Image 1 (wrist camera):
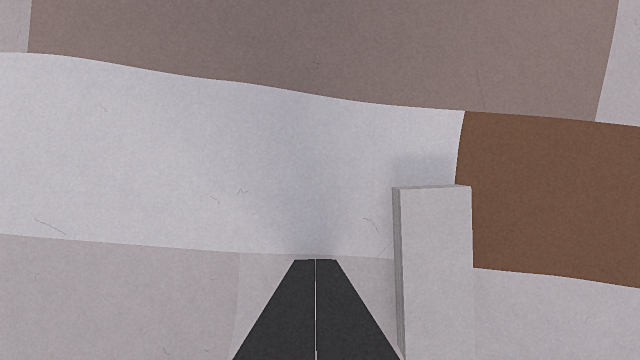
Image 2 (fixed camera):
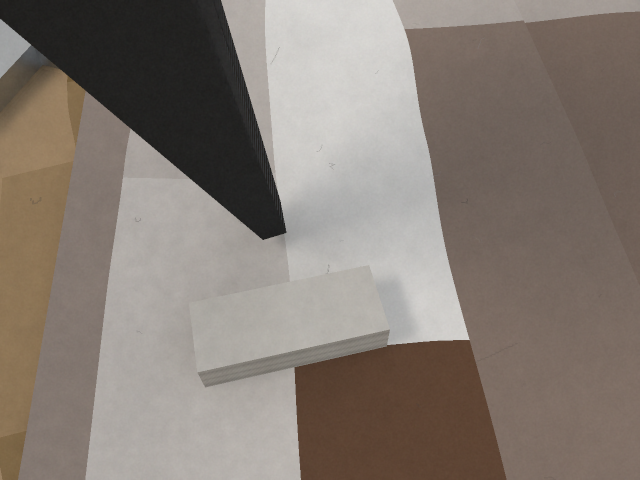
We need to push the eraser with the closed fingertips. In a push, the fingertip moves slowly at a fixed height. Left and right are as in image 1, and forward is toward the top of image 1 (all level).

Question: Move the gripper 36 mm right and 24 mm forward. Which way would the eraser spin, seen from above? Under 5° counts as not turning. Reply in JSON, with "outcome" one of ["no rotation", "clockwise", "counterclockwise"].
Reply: {"outcome": "clockwise"}
